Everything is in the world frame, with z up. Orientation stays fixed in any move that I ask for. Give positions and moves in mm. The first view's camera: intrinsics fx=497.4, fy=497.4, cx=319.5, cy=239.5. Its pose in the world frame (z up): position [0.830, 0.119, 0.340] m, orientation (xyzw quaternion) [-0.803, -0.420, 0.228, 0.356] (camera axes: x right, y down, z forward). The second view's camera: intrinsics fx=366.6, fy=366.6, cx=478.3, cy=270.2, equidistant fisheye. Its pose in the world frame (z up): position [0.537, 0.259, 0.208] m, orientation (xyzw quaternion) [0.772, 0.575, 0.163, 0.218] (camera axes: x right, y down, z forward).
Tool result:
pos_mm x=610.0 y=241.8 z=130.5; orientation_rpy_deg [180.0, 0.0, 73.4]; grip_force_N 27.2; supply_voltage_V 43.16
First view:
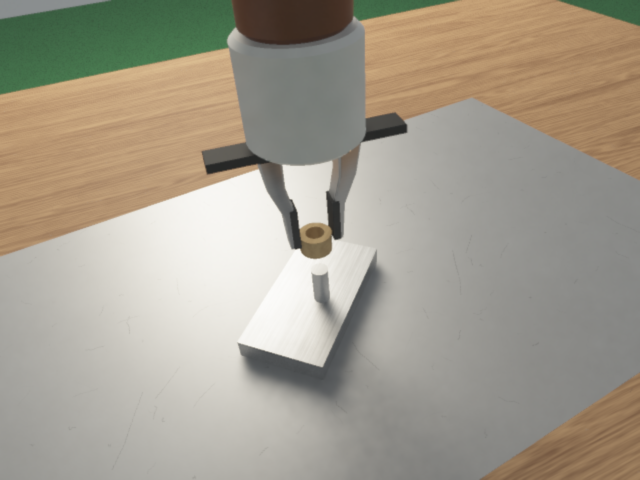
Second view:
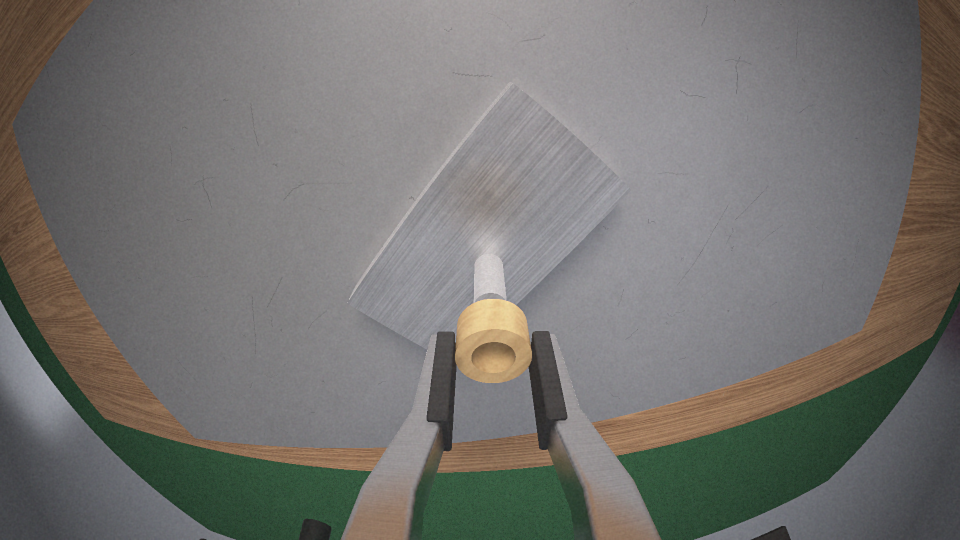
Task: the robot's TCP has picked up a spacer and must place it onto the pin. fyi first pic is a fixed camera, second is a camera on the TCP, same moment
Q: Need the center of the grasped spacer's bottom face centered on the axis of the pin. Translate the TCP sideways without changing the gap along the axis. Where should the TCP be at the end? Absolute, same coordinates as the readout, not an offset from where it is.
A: x=613.8 y=240.6 z=130.5
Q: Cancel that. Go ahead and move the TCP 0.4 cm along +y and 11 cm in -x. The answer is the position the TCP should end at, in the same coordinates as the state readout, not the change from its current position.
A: x=500.0 y=245.8 z=130.5
